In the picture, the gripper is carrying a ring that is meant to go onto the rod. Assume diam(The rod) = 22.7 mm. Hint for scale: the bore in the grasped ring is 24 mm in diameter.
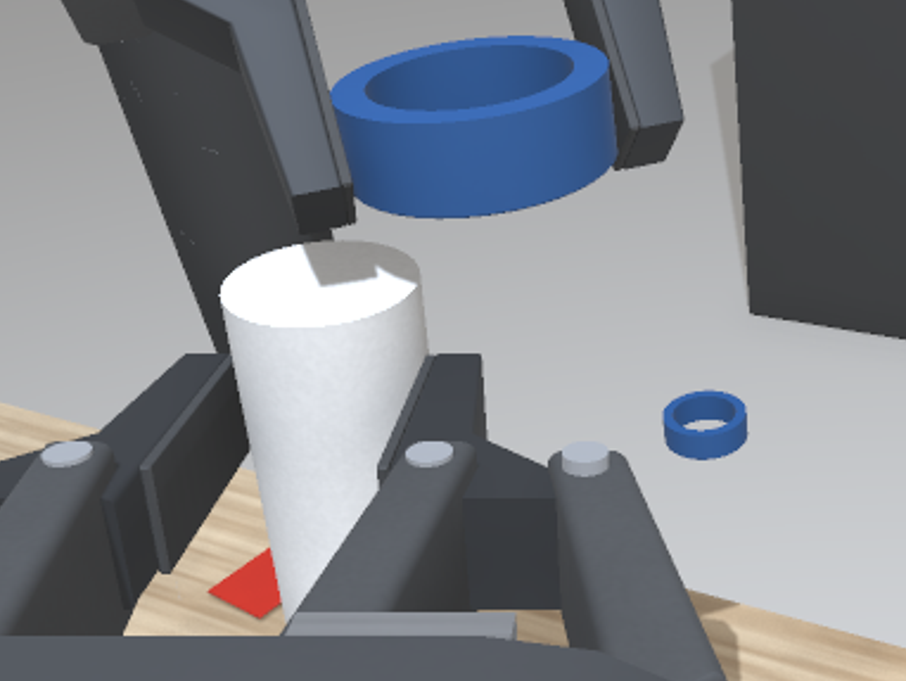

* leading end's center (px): (484, 165)
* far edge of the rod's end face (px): (322, 241)
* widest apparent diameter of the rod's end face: 201 px
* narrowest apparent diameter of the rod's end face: 84 px
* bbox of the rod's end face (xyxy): [220, 240, 419, 327]
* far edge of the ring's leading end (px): (472, 124)
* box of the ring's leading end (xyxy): [349, 119, 617, 219]
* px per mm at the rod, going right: 8.9
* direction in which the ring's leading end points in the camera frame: [0.08, 0.86, 0.50]
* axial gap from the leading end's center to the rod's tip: 11 mm
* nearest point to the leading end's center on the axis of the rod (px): (308, 196)
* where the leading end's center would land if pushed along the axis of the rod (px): (491, 246)
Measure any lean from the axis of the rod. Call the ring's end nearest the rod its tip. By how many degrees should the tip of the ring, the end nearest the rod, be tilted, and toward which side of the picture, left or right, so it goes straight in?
4° to the left
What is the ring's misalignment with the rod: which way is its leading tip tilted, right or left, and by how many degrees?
Right, 4 degrees
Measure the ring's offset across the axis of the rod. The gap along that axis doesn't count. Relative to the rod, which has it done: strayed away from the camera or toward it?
away
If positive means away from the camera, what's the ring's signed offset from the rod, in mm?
+5 mm
